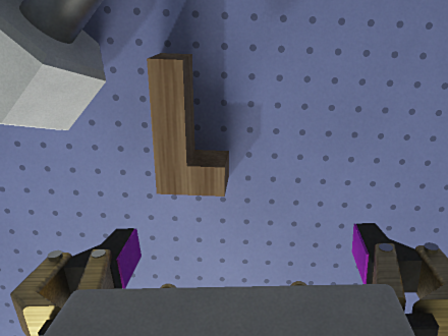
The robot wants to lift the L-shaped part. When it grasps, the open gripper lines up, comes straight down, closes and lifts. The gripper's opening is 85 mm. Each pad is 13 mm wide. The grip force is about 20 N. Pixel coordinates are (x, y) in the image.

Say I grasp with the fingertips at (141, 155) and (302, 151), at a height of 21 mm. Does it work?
Yes
